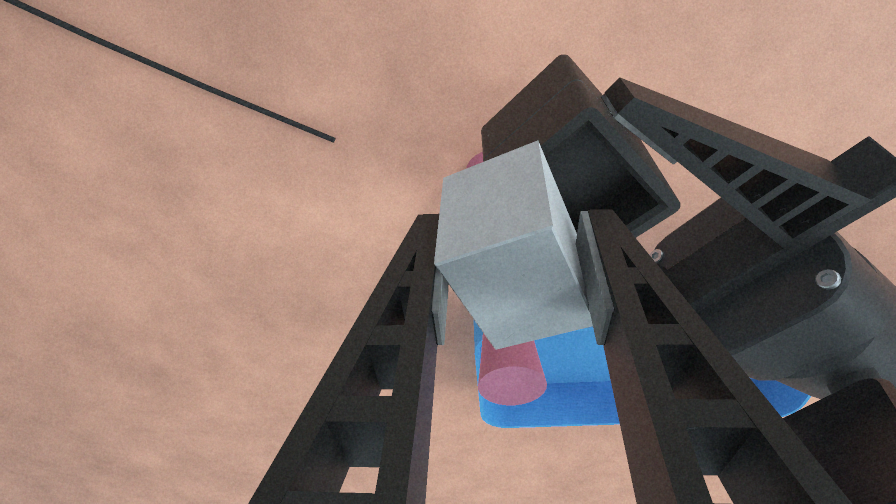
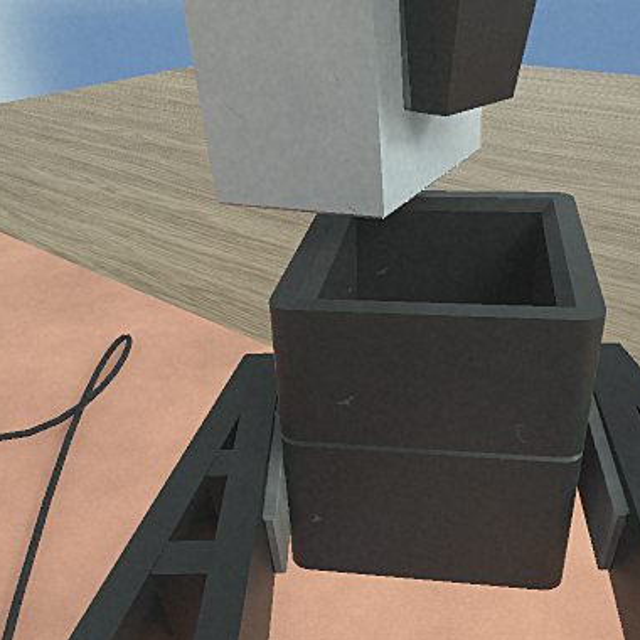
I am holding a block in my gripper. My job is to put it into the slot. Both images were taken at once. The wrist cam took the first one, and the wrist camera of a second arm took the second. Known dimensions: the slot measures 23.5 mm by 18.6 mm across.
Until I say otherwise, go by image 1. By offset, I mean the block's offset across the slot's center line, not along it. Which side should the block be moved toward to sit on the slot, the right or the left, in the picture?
right

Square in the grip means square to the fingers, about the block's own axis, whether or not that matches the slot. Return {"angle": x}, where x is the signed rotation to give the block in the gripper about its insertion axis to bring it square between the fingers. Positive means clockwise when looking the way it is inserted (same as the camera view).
{"angle": 22.4}

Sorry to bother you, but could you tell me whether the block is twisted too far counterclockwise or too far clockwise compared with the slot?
Clockwise

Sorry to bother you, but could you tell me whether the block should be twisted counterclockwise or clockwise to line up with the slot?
Counterclockwise

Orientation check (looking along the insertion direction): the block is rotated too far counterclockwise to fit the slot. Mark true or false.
False

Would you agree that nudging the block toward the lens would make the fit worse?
Yes

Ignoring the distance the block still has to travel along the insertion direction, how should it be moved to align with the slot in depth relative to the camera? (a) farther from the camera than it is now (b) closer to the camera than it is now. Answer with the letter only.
a

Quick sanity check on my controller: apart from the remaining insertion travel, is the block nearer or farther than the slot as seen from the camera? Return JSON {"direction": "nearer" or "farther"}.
{"direction": "nearer"}

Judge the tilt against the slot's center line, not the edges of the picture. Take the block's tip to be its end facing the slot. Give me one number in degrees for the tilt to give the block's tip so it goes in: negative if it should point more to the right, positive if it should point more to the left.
+2.6°

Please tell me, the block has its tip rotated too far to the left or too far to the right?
Too far to the right.

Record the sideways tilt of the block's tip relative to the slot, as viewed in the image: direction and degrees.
Right, 2.6°
